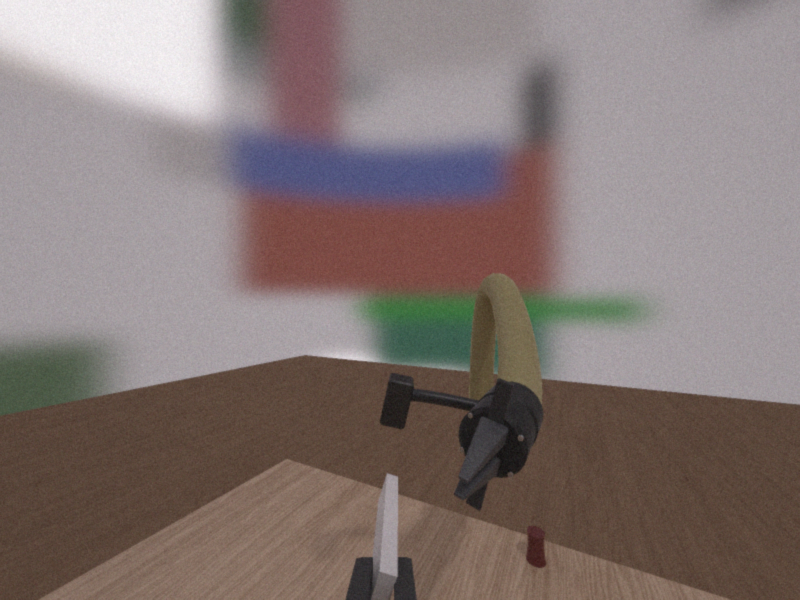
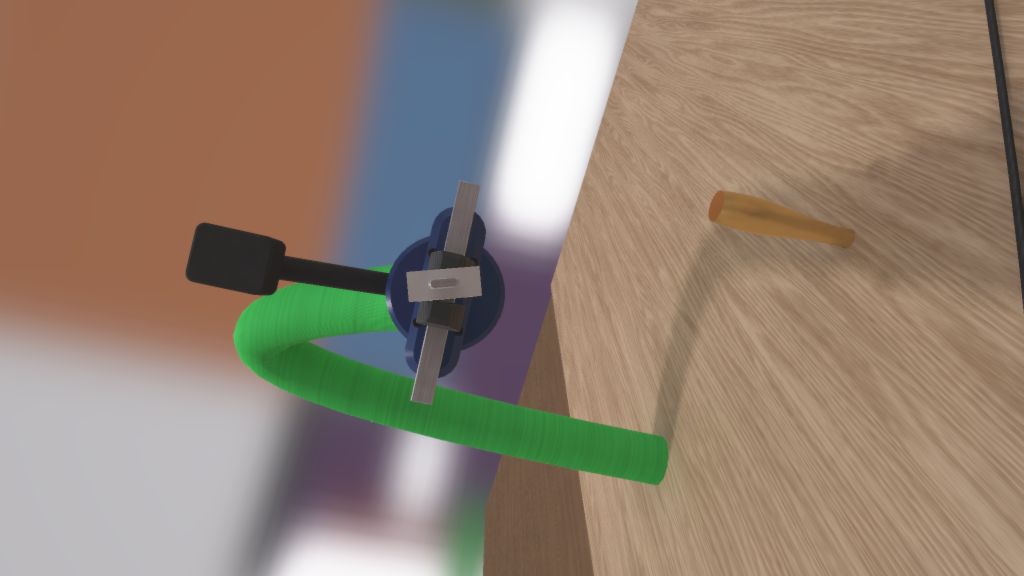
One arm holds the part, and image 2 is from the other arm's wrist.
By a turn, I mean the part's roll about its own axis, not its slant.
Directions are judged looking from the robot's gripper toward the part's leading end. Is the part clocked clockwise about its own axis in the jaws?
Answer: Yes

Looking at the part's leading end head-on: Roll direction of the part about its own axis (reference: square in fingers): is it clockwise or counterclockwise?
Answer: Counterclockwise

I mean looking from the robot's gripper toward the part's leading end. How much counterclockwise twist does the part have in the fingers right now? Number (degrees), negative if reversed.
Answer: -17.3
